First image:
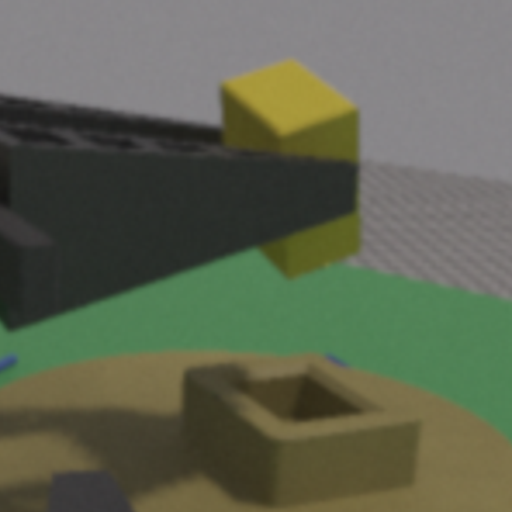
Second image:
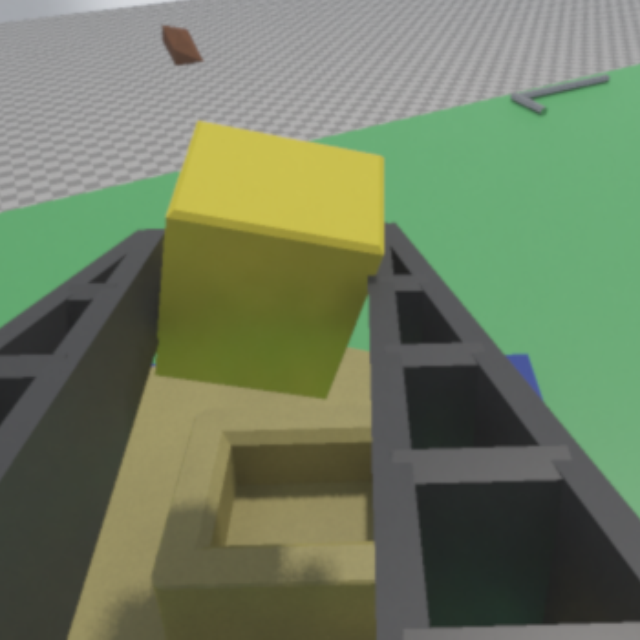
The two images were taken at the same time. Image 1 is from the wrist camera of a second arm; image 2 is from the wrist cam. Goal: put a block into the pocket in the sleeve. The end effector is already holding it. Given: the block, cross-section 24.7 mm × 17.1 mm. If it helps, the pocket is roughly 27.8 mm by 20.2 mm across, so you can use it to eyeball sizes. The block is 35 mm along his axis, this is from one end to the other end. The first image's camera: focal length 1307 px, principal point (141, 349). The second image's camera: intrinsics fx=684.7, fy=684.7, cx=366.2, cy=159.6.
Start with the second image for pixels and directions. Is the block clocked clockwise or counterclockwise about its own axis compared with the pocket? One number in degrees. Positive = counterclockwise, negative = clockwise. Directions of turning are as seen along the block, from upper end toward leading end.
0.0

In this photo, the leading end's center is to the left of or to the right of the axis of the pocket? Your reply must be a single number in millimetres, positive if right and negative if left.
-5.5

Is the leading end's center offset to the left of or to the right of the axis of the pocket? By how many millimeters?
5.5 mm left

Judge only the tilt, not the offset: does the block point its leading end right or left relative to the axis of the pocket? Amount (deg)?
11.5 deg left

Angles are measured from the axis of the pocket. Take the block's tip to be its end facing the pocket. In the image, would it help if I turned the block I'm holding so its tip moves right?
Yes

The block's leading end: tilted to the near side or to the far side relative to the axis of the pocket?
Far side

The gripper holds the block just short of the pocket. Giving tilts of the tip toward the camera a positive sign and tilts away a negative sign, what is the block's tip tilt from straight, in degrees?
-19.0°
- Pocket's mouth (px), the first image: (298, 391)
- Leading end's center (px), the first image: (294, 240)
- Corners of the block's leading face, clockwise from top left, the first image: (235, 226), (299, 203), (356, 255), (289, 280)
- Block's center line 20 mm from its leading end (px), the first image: (290, 158)
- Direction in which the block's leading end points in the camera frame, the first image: [0.12, 0.77, 0.63]
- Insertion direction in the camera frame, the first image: [-0.04, 0.95, 0.32]
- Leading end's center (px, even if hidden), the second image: (249, 339)
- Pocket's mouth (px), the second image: (299, 482)
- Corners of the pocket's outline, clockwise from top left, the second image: (229, 438), (377, 434), (381, 533), (208, 538)
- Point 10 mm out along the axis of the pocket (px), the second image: (295, 440)
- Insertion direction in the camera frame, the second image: [0.02, 0.90, 0.43]
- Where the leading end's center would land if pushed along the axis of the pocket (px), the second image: (267, 484)
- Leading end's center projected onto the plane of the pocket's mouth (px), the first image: (283, 383)
